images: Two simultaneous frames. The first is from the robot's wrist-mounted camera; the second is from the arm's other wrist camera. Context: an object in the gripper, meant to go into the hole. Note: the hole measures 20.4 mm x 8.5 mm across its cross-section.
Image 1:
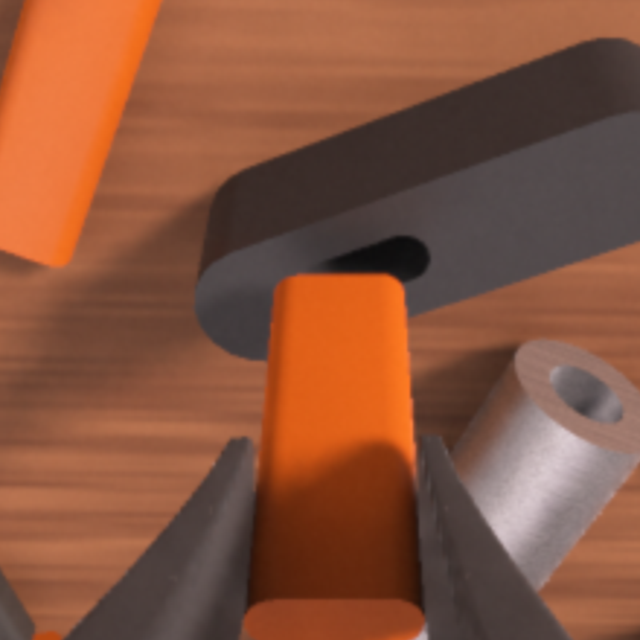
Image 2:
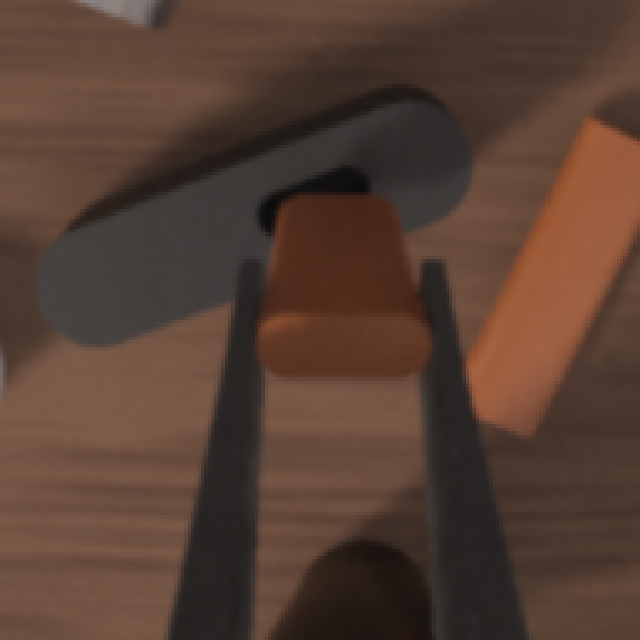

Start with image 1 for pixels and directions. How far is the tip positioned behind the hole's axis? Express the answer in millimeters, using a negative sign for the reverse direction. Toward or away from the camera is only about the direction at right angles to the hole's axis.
-1
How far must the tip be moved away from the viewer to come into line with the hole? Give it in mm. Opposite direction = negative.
1
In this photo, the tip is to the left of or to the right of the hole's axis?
Left
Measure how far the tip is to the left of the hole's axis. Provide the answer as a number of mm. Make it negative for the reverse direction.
4
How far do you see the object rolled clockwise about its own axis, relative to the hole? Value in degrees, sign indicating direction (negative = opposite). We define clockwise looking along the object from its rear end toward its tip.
22
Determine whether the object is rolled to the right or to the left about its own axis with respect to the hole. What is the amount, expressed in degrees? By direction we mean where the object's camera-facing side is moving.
Right, 22 degrees
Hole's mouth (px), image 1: [366, 271]
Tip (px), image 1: [338, 296]
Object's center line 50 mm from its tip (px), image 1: [335, 539]
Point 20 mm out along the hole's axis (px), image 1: [368, 348]
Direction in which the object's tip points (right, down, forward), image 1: [0.01, -0.58, 0.82]
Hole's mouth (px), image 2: [313, 202]
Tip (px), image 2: [338, 218]
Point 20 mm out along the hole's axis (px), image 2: [312, 230]
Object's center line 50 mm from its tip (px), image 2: [342, 312]
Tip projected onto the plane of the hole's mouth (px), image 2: [338, 207]
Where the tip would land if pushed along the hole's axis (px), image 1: [339, 267]
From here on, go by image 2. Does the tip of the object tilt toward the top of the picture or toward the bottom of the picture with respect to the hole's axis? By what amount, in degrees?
0 degrees
